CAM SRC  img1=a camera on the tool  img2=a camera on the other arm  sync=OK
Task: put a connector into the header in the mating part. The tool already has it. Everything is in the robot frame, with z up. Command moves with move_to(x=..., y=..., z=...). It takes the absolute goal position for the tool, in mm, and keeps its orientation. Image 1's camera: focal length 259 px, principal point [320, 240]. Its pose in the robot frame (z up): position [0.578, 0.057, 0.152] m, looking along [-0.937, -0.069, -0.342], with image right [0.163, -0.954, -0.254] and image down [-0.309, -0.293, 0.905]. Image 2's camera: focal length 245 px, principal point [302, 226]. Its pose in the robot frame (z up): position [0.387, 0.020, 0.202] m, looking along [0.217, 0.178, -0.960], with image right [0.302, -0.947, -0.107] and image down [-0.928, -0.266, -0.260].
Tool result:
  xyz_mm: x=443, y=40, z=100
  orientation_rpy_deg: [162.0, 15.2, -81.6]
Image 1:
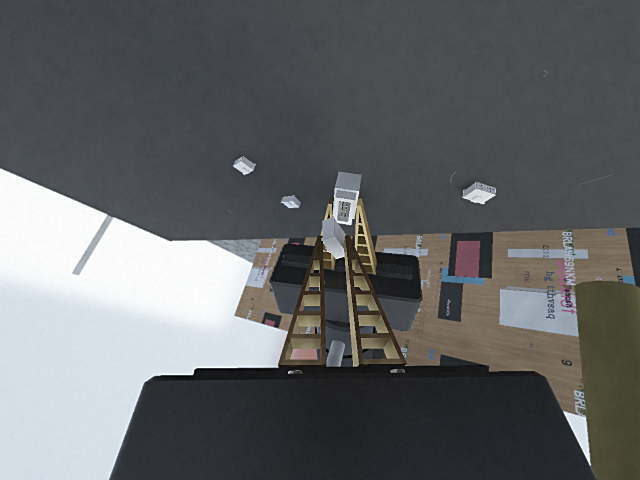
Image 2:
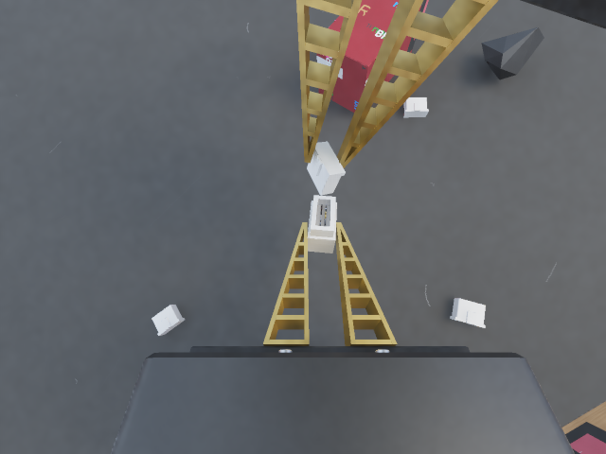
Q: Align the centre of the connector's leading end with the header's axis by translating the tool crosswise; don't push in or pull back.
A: move_to(x=439, y=36, z=101)
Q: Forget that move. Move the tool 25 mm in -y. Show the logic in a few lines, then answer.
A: Now at x=443, y=40, z=100
Move by x=0, y=-25, z=0
x: 443 + 0 = 443
y: 40 - 25 = 15
z: 100 + 0 = 100
So: move_to(x=443, y=15, z=100)
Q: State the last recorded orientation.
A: [162.0, 15.2, -81.6]
